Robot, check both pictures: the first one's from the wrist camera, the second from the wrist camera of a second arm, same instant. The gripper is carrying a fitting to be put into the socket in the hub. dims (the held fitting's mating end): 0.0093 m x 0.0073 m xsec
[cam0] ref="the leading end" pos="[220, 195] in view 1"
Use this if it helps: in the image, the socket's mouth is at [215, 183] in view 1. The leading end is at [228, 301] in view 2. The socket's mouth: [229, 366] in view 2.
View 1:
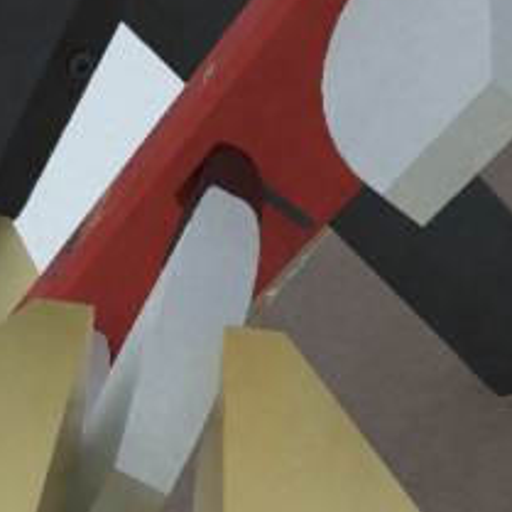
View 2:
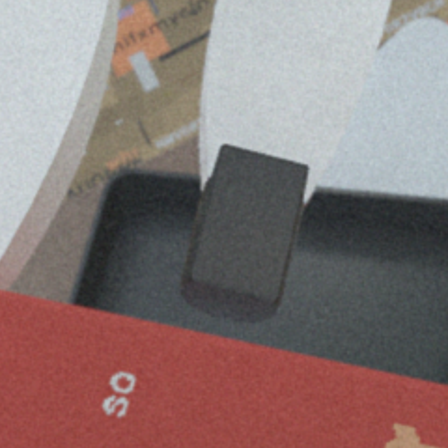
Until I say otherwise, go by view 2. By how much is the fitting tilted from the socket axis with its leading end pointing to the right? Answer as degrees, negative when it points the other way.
2
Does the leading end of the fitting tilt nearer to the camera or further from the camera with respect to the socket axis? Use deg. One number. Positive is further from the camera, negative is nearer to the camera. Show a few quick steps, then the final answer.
Leading end at [228, 301]
30 mm back along its center line: [296, 17]
If it were straight, that would be at [303, 38]
The difference has a component of 20.4 px nearer to the camera
At about 8.21 px/mm, that's 20.4 / 8.21 = 2.5 mm
Its rear end leans asin(2.5 / 30) = 5° that way, so its leading end points further from the camera
Answer: 5
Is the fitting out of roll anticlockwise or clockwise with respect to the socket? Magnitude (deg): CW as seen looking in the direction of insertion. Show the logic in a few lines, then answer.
Across its leading end, its midline runs from [180, 289] to [275, 314]
Matched to the socket, that would run from [180, 293] to [277, 310]
So it's rolled about 11° anticlockwise
Answer: Anticlockwise, 11°
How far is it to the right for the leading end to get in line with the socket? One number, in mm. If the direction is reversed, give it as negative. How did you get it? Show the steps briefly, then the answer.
Leading end at [228, 301], socket at [229, 366]
Gap along the axis ≈ 6.0 mm
Pushed straight in, it lands at [211, 361]
Its miss has a component of 19.1 px to the left
Scale that way ≈ 11.5 px/mm
Offset = 19.1 / 11.5 = 1.7 mm
Answer: 1.7
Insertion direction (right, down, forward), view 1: [0.15, -0.56, 0.81]
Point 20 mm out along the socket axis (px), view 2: [282, 175]
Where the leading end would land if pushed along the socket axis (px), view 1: [224, 171]
